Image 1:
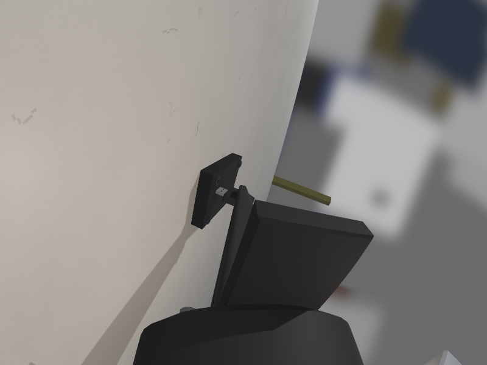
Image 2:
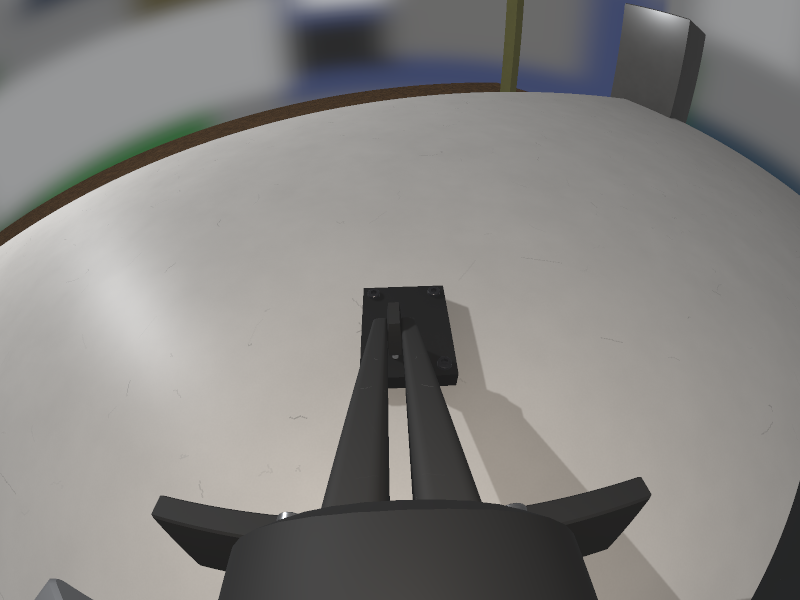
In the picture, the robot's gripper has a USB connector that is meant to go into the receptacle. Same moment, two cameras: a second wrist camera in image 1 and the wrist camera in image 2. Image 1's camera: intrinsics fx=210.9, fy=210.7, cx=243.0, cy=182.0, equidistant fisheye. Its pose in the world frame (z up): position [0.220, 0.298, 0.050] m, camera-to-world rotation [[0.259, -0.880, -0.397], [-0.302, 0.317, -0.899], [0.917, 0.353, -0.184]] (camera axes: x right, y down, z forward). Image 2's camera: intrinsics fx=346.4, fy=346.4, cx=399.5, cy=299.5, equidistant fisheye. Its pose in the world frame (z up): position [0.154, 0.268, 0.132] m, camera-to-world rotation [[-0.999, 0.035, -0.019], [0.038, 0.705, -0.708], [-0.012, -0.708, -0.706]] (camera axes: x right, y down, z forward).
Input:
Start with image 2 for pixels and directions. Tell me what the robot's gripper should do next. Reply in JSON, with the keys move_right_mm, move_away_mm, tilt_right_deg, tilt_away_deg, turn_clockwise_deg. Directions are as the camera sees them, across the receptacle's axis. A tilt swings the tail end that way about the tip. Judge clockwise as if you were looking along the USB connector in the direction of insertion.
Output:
{"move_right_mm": 0.0, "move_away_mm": 0.0, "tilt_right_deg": 0, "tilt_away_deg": 0, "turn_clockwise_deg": 0}
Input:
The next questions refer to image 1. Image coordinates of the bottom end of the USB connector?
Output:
(217, 189)
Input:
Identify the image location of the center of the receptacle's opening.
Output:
(217, 189)
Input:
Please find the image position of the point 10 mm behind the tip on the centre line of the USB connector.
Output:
(231, 195)
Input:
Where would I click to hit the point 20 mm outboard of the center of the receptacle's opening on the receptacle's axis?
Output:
(244, 200)
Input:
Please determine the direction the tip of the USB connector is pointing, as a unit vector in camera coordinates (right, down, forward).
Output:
[-0.92, -0.35, 0.18]
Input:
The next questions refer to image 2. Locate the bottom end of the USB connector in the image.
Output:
(395, 351)
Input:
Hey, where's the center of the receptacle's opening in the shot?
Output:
(395, 351)
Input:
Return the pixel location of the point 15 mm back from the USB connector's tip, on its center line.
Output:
(394, 329)
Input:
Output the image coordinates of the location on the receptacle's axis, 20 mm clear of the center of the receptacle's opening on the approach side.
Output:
(394, 321)
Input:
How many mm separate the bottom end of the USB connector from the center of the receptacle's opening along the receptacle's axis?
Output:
0.1 mm
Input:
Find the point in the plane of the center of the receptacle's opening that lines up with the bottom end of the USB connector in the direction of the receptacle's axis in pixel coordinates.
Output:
(395, 351)
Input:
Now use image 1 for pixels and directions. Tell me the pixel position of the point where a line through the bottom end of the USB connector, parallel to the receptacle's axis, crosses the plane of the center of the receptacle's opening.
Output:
(217, 189)
